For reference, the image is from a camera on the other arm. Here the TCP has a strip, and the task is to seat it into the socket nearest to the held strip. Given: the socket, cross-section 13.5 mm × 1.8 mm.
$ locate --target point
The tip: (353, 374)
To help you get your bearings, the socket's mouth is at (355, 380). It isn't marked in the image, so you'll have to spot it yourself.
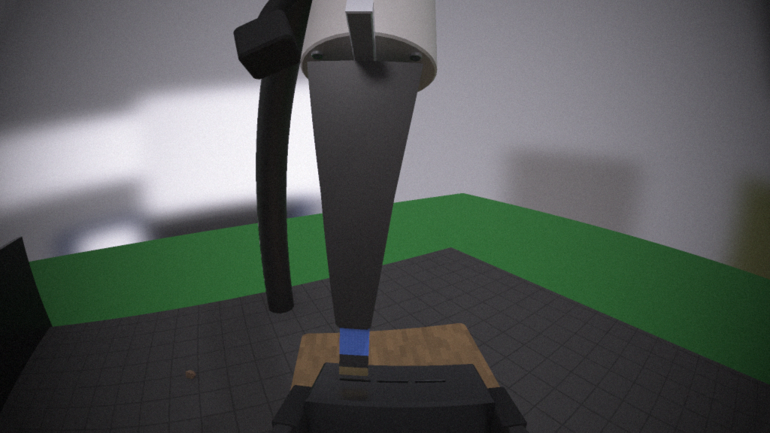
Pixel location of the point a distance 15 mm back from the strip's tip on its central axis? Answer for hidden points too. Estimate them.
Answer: (354, 344)
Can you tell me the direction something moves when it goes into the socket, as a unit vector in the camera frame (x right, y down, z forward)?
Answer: [-0.01, 1.00, -0.04]
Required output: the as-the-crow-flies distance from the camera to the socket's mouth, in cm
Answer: 14.5 cm
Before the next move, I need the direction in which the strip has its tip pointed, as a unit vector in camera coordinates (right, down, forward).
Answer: [-0.05, 1.00, -0.05]
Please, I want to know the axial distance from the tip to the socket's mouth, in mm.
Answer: 3.8 mm
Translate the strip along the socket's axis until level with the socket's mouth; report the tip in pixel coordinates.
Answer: (353, 382)
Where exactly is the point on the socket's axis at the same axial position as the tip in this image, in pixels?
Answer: (355, 372)
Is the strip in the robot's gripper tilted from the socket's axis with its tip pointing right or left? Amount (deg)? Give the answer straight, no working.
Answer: Left, 2.0 deg
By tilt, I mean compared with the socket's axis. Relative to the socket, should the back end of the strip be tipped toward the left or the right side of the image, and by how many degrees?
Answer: Toward the left side, 2.0 degrees
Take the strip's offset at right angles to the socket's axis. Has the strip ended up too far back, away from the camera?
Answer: No
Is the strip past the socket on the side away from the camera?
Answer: No
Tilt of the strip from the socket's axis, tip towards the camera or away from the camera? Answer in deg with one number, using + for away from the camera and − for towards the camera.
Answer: -0.6
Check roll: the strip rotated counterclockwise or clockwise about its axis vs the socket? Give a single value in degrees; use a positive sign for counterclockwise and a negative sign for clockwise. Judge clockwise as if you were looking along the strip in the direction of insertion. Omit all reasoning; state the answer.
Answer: +3.0
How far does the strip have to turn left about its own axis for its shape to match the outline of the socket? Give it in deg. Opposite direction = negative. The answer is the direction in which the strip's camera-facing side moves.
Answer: +3.0
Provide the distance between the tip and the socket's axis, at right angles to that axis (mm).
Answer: 2.1 mm
